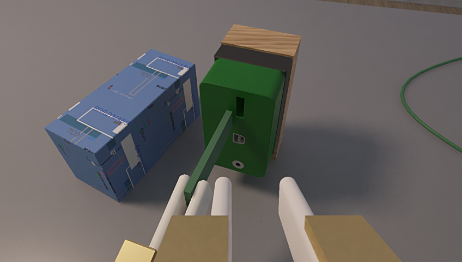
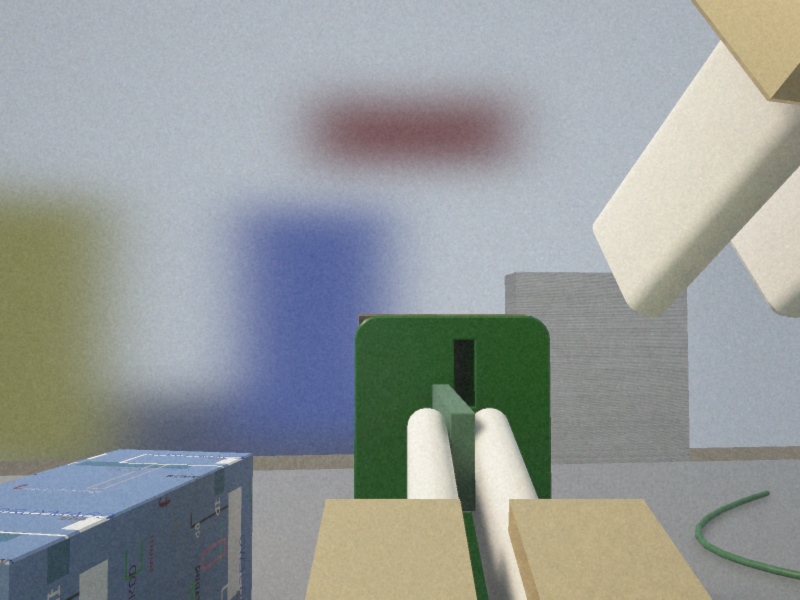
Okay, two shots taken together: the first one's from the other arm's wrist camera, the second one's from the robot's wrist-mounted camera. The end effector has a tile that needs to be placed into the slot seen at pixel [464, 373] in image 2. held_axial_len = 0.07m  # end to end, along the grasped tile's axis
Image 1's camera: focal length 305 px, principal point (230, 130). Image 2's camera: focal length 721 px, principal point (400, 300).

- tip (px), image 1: (229, 119)
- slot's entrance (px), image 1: (239, 107)
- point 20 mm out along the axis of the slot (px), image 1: (230, 127)
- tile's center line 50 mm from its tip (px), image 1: (201, 173)
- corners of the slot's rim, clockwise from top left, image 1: (236, 96), (244, 98), (243, 118), (235, 116)
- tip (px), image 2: (440, 415)
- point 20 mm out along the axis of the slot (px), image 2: (471, 378)
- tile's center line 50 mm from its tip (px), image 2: (454, 444)
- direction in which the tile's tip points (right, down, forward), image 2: [0.00, 0.04, 1.00]
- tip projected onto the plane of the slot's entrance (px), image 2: (439, 414)
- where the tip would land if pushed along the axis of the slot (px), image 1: (230, 117)
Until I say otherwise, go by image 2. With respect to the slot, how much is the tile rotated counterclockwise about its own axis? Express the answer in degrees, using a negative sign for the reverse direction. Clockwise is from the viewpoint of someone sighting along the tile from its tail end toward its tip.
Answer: 0
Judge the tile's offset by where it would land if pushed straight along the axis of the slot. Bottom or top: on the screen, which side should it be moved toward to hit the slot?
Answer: top
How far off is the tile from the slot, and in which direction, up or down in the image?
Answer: 11.2 mm down
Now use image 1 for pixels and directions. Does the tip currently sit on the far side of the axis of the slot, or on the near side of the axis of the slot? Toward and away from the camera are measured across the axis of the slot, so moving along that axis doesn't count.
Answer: far side
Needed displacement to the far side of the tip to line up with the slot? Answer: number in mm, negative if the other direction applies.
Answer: -12.8
